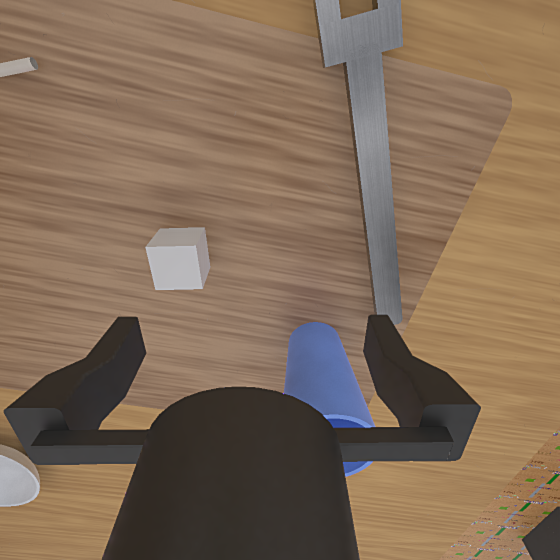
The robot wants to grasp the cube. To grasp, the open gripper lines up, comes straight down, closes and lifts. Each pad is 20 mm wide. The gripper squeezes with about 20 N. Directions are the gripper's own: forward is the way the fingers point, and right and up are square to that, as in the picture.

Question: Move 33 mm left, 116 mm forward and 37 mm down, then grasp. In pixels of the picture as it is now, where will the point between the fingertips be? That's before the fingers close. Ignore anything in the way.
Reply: (221, 278)

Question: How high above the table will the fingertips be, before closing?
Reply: 17 mm

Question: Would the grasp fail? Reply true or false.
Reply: true
